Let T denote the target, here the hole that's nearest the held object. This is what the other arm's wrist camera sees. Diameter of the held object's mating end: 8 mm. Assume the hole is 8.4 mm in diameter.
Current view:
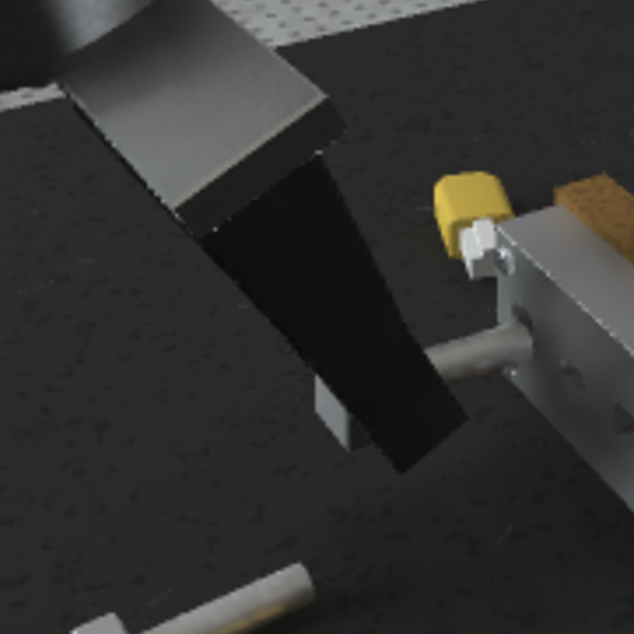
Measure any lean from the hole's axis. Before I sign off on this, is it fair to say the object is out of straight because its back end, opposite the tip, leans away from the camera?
No

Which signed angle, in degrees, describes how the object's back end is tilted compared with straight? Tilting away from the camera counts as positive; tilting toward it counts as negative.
-4°

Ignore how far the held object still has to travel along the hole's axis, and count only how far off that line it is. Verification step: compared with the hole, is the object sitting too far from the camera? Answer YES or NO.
NO

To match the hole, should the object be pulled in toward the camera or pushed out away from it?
Pushed out

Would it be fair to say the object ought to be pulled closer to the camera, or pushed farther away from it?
pushed

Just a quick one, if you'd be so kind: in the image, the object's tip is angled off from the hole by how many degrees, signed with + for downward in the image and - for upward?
+2°

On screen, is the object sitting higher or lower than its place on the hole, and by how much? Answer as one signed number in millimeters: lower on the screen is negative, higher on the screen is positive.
-2.9 mm
